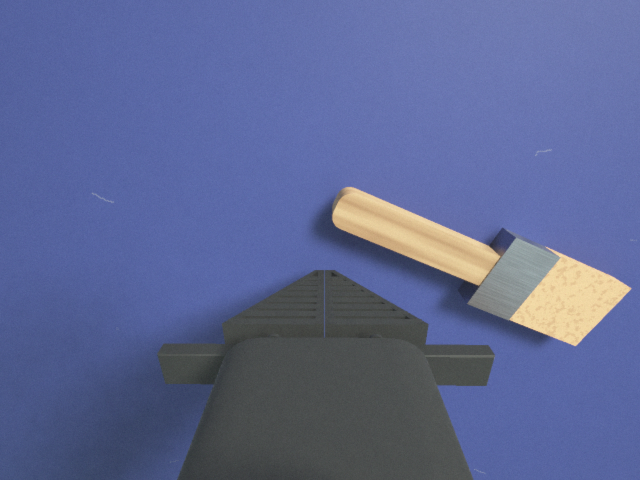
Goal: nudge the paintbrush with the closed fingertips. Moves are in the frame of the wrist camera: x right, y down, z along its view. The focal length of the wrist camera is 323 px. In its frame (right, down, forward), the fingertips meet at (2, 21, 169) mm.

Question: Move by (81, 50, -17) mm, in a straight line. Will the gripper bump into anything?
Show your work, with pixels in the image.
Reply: Path of the gripper's tip: (324, 279) to (497, 390)
Height above the table: 7 mm to 41 mm
Nothing is in the way.
Answer: No

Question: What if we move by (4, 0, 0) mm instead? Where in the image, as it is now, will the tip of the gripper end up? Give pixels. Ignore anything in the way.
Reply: (331, 279)

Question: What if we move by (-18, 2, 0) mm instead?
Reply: (291, 283)
